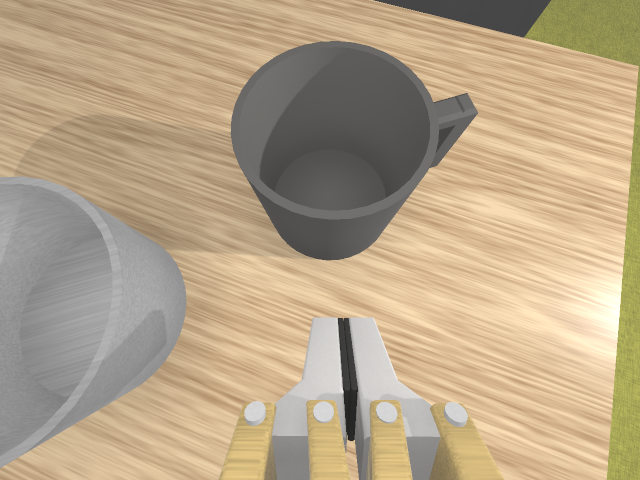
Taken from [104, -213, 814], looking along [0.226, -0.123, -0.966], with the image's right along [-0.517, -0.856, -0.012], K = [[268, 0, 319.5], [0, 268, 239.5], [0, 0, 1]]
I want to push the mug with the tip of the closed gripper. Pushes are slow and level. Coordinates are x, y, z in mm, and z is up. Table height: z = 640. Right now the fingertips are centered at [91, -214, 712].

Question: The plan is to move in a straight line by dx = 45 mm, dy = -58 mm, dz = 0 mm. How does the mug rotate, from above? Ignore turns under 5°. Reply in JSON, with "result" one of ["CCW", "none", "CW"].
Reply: {"result": "CCW"}

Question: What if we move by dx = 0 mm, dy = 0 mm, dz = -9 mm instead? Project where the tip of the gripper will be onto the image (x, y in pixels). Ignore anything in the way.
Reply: [340, 338]

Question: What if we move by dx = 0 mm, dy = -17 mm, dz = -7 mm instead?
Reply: [377, 315]
